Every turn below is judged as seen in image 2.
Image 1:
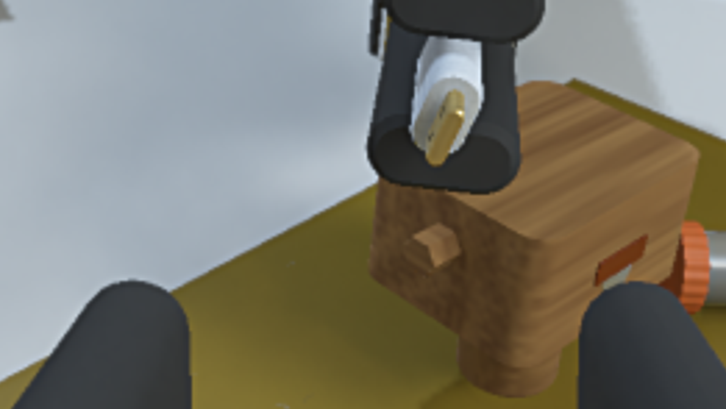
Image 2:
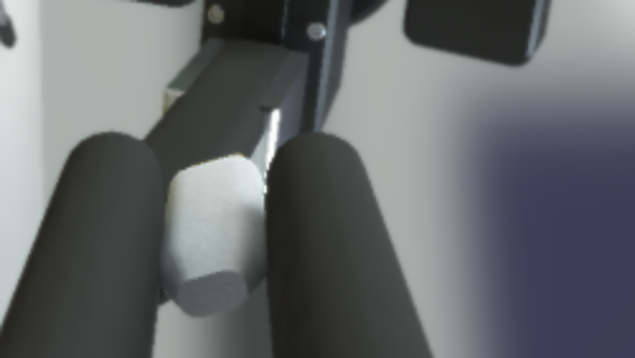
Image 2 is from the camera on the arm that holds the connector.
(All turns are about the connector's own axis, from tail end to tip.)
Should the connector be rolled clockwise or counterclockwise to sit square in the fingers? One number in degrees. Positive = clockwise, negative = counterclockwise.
+17
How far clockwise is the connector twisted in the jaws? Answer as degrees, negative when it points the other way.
-17
